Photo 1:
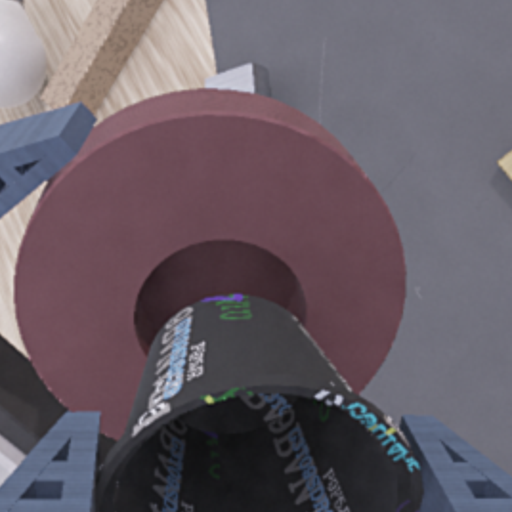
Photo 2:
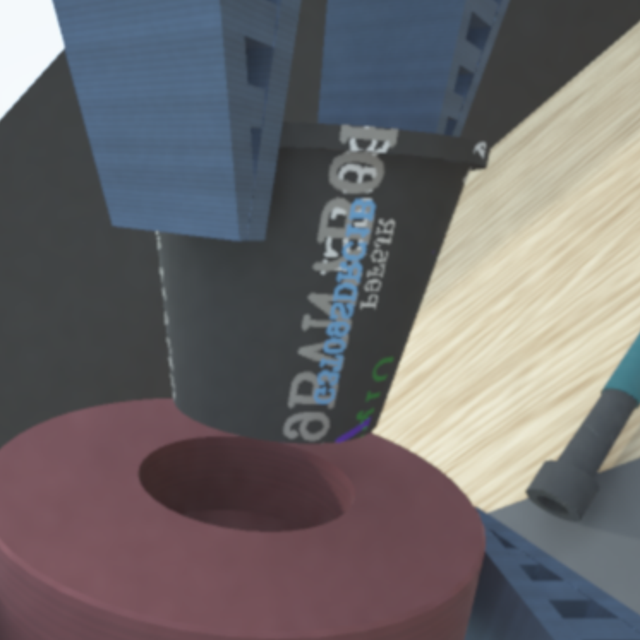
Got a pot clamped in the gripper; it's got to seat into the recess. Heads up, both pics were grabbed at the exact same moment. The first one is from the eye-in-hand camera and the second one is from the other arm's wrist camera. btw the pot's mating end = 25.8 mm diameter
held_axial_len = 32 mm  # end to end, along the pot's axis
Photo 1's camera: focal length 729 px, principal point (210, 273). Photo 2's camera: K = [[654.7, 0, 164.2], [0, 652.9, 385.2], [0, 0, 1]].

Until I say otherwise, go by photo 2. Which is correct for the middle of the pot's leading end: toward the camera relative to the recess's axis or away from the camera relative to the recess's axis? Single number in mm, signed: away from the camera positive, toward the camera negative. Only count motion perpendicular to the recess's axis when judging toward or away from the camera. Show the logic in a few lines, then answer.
Photo 2: leading end at (273, 406), recess at (244, 476)
Photo 1: leading end at (230, 368), recess at (220, 319)
Let g be the gap along the axis, d the offset away from photo 2's camera, and s the offset to the right in photo 2
s ≈ 2.8 mm
In photo 2 it looks 9.4 mm out along the axis: 0.91 g + 0.42 d - 0.01 s = 9.4
In photo 1 it looks 0.5 mm across the axis (right is positive): 0.94 d + 0.33 s = 0.5
Solving: g = 10.6 mm, d = -0.5 mm
=> -0.5

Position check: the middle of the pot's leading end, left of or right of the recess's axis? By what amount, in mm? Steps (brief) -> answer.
Leading end at (273, 406), recess at (244, 476)
Gap along the axis ≈ 10.6 mm
Pushed straight in, it lands at (265, 480)
Its miss has a component of 21.1 px right
Scale that way ≈ 7.56 px/mm
Offset = 21.1 / 7.56 = 2.8 mm
=> Right, 2.8 mm

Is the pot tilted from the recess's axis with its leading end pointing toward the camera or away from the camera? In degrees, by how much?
Toward, 1 deg
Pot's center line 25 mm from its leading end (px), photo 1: (251, 481)
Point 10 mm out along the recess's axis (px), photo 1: (225, 351)
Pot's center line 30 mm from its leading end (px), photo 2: (303, 160)
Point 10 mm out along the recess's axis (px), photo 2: (251, 406)
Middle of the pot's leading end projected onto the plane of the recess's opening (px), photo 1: (225, 332)
